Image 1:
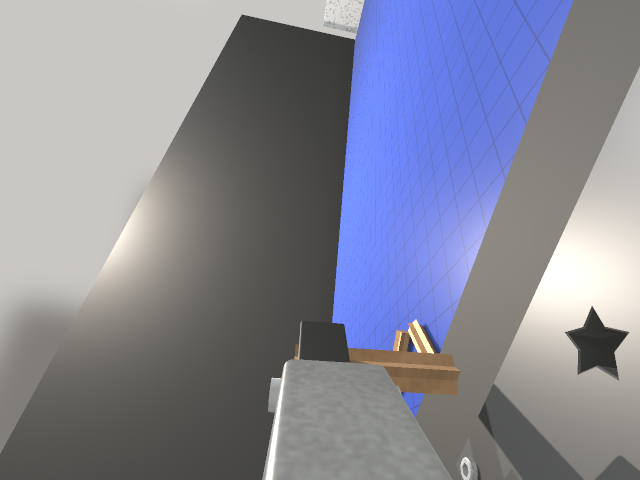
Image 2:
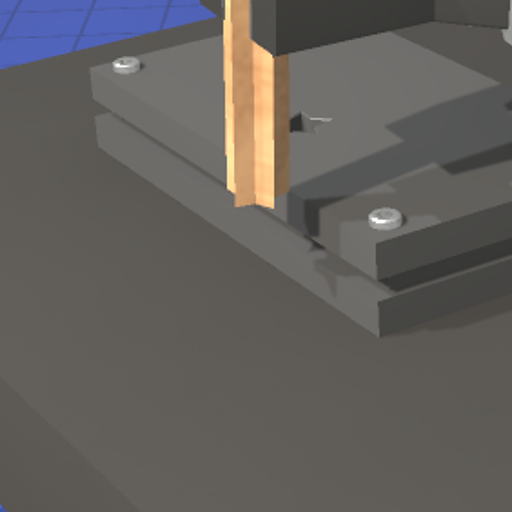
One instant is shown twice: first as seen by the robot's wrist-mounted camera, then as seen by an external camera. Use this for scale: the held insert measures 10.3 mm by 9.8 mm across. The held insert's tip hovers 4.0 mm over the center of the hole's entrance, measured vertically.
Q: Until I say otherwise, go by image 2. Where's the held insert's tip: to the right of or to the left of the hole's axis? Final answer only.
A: Left
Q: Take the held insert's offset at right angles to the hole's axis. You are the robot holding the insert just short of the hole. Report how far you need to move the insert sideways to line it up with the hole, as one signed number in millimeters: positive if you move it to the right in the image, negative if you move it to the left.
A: +7.8 mm
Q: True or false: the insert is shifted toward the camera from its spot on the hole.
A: True
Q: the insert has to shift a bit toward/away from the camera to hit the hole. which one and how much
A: away, 40.4 mm
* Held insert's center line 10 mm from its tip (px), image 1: (415, 373)
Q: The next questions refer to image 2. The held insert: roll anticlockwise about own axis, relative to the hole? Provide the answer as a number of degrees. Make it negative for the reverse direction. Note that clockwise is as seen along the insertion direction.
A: 0
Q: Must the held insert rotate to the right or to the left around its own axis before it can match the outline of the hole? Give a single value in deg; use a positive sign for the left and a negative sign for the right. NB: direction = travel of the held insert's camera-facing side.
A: 0
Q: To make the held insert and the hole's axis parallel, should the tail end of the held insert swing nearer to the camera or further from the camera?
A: Further
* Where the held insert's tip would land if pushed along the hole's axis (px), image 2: (259, 217)
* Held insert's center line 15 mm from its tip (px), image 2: (256, 112)
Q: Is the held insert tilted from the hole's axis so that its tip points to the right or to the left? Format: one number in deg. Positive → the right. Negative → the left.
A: -3
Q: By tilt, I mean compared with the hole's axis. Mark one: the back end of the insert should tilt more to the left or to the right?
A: left
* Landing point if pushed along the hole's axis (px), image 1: (466, 377)
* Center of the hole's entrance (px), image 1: (594, 344)
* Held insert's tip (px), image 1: (452, 375)
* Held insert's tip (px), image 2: (257, 194)
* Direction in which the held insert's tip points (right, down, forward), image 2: [0.01, 0.85, 0.53]
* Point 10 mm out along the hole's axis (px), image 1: (538, 335)
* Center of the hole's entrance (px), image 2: (298, 123)
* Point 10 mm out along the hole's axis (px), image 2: (295, 71)
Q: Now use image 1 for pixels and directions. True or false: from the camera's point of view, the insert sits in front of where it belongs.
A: False
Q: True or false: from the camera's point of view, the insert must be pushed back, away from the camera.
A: False
